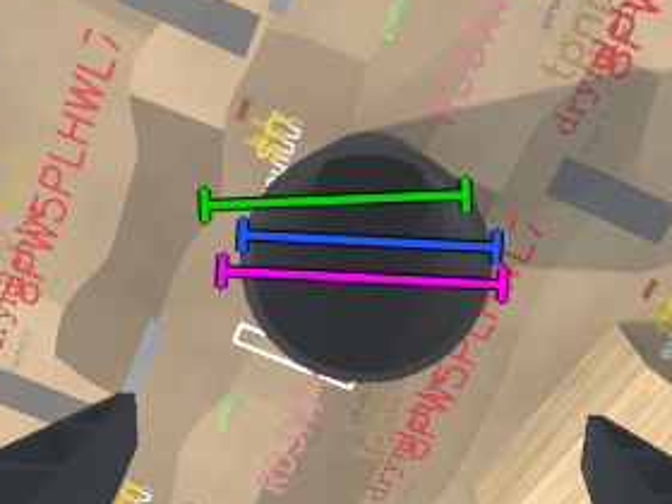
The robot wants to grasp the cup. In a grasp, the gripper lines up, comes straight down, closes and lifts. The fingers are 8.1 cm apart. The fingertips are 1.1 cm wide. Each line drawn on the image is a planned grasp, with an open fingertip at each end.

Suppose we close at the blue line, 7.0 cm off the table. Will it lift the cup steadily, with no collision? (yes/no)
yes
